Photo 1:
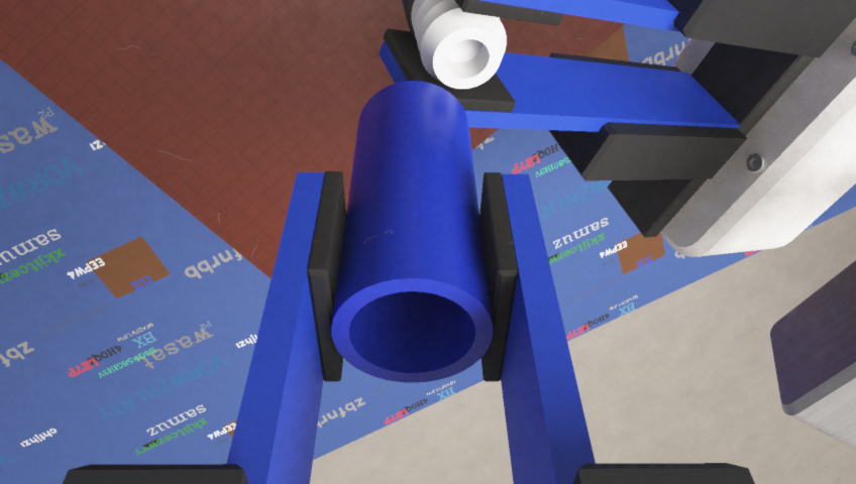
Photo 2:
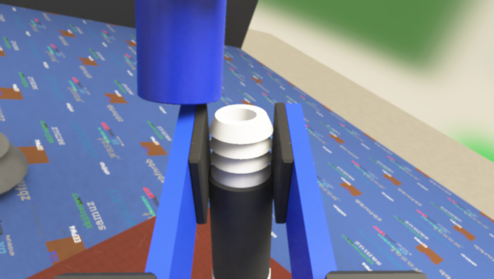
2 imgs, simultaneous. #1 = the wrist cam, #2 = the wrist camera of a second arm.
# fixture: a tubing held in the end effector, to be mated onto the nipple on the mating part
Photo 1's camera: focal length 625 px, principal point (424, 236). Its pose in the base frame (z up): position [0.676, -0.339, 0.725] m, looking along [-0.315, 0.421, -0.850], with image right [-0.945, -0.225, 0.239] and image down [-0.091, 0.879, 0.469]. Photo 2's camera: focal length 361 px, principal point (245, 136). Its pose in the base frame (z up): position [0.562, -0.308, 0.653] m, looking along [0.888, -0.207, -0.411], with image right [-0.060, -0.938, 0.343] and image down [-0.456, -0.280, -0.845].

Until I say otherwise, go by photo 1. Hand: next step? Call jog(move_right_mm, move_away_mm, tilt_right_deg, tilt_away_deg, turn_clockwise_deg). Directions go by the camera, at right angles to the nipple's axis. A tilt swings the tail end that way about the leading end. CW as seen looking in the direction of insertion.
jog(12.4, -9.3, 6, 9, 0)
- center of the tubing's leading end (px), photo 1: (413, 130)
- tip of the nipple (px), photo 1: (467, 59)
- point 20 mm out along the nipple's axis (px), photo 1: (493, 133)
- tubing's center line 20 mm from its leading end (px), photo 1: (413, 199)
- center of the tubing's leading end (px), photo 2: (180, 95)
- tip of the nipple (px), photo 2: (240, 114)
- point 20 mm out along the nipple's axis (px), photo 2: (240, 25)
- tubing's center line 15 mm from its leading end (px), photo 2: (181, 31)
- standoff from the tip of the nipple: 3 mm
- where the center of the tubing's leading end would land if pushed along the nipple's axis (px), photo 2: (181, 106)
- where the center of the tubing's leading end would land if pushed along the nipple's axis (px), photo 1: (411, 121)
